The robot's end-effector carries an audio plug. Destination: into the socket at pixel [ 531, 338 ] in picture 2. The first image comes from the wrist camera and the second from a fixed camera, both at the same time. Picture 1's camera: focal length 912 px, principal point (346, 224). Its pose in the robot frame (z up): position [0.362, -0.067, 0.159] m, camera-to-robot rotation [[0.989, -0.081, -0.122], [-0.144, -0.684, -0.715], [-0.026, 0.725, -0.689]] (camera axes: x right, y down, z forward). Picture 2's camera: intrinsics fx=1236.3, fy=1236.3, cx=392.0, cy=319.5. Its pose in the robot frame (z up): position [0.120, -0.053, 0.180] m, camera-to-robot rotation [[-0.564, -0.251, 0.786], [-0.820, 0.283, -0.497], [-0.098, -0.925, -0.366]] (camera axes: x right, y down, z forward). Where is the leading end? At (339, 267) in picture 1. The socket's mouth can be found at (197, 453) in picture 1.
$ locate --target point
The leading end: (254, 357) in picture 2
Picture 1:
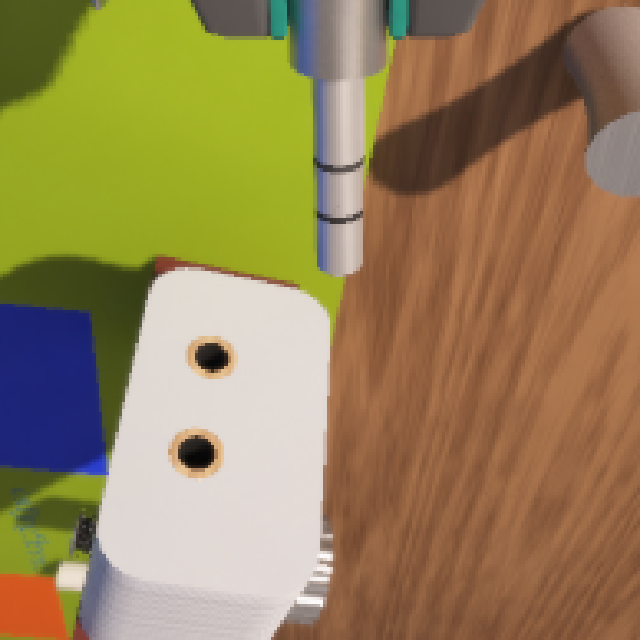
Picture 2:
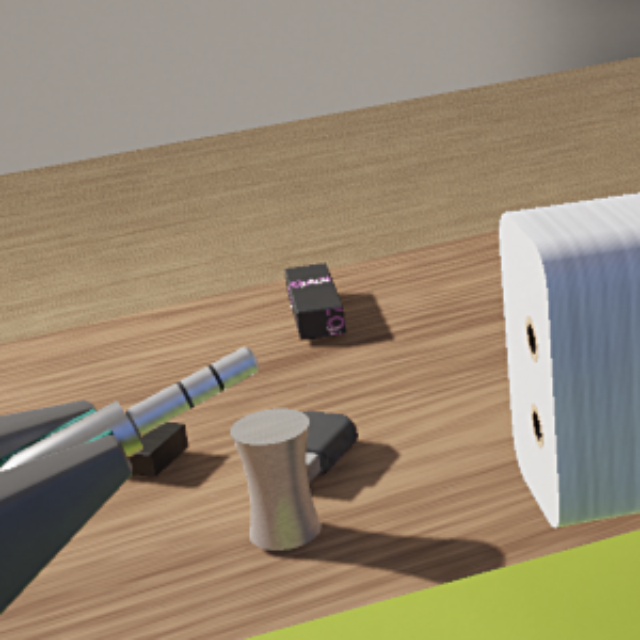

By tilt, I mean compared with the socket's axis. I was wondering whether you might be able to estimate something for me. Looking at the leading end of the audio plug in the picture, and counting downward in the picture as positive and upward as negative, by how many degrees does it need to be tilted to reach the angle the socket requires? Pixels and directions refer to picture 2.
+19.4°
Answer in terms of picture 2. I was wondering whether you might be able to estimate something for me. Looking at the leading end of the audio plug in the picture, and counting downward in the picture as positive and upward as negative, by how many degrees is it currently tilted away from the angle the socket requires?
-19.4°
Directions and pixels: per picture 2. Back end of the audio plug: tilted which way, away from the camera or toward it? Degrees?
Toward the camera, 10.1°
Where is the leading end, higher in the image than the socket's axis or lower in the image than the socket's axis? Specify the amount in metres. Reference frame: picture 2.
0.0053 m higher
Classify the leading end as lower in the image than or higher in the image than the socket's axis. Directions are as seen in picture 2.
Higher
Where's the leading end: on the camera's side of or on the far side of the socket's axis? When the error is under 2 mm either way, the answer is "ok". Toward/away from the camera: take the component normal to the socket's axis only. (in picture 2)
Far side
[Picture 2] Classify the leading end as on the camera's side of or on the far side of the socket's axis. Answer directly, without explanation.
Far side
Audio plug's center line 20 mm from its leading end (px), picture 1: (338, 136)
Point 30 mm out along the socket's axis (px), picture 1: (229, 362)
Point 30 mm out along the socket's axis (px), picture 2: (395, 360)
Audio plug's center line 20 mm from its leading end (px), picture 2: (172, 402)
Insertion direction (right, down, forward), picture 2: [0.98, -0.15, 0.12]
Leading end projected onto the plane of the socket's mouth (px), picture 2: (519, 316)
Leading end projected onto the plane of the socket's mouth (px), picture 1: (248, 470)
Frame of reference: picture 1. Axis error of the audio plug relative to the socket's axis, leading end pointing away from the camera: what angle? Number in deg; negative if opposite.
-10.5
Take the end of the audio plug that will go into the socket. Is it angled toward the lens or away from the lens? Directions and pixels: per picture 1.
Toward the lens
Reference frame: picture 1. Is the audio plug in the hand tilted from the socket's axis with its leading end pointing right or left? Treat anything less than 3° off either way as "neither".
Right
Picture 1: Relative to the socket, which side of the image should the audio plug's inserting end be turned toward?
Left
